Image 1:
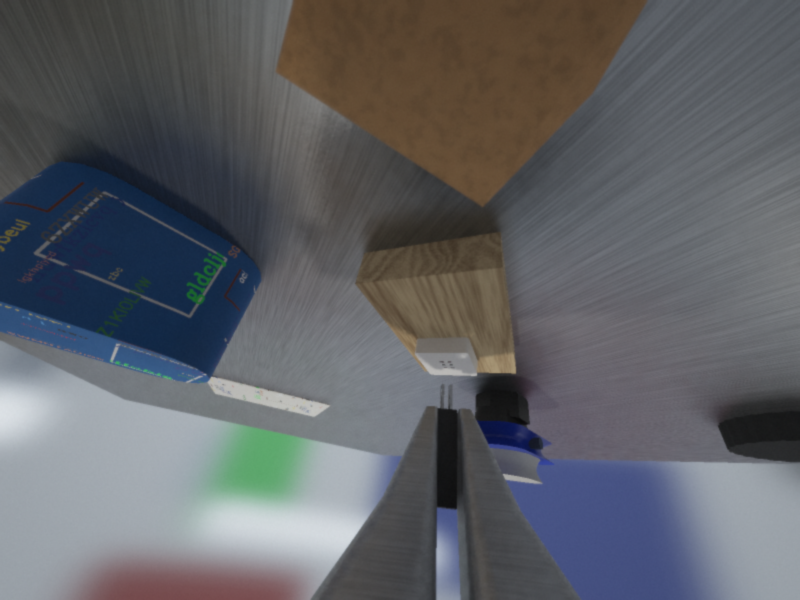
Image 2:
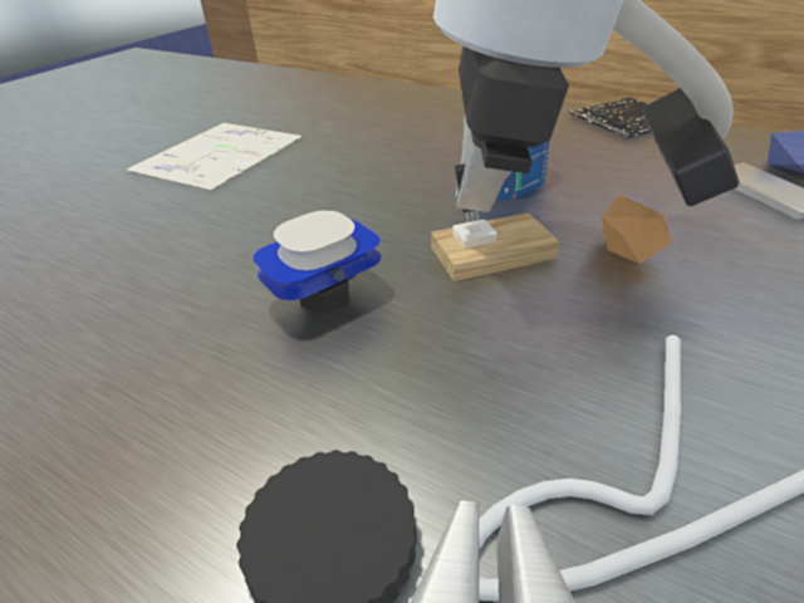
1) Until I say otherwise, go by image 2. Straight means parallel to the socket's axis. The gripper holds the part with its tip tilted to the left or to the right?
The tip is tilted to the right.
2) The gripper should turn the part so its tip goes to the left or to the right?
So the tip goes to the left.
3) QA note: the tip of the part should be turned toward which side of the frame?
Left
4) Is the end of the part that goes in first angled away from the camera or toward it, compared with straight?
away
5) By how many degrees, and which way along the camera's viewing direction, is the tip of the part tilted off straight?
5° away from the camera
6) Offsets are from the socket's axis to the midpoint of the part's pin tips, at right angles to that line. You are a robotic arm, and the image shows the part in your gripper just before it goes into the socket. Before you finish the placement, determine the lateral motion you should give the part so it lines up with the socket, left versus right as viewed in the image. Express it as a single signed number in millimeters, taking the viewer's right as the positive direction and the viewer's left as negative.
+1.2 mm
